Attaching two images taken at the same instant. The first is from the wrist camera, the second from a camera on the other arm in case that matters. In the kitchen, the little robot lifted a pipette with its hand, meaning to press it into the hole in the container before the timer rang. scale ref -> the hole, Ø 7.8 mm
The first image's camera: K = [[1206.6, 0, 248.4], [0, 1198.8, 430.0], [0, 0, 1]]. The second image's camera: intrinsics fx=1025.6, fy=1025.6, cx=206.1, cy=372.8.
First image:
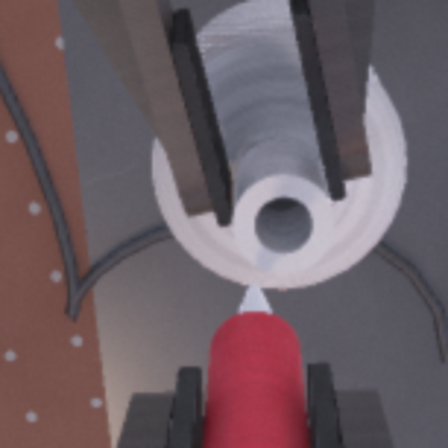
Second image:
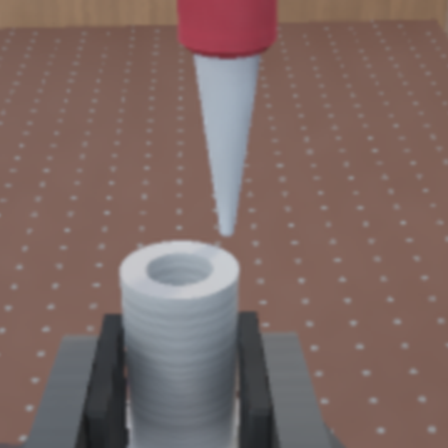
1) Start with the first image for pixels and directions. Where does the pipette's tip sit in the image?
[254, 288]
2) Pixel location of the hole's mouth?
[283, 225]
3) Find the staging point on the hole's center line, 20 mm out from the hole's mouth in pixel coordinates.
[287, 272]
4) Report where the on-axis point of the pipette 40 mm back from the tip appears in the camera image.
[255, 413]
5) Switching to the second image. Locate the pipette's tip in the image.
[227, 232]
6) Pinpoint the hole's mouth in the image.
[179, 268]
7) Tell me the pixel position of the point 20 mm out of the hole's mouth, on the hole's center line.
[175, 98]
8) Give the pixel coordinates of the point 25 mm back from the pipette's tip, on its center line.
[227, 20]
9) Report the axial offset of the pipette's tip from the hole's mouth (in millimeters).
1 mm
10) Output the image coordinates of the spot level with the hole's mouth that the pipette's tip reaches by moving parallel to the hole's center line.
[227, 238]
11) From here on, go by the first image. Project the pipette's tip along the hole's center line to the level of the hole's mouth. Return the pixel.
[254, 286]
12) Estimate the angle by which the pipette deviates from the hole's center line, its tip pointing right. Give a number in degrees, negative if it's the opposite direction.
0
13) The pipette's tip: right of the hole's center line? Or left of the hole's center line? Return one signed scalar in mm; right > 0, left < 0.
-4
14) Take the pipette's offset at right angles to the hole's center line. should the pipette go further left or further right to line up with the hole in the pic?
further right
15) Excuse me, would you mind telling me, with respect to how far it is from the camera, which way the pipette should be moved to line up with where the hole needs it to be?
Nearer the camera
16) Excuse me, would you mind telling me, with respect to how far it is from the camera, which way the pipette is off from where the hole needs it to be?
Too far from the camera
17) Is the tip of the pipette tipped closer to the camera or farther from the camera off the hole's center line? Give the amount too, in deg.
0°
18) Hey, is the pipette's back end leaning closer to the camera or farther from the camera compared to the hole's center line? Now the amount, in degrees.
0°
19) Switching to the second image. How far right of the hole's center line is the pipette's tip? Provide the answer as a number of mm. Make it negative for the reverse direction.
6
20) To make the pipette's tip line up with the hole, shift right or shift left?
Left
